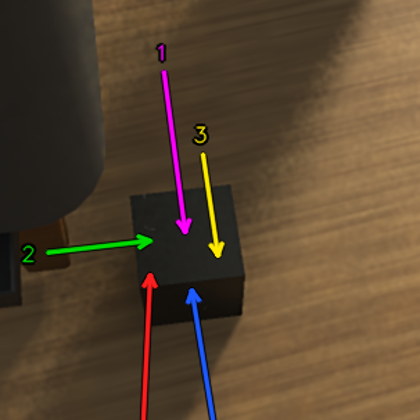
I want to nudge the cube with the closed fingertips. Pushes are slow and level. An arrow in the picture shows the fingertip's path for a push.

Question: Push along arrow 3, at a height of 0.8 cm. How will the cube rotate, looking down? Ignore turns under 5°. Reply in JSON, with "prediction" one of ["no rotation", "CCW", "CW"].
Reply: {"prediction": "CW"}
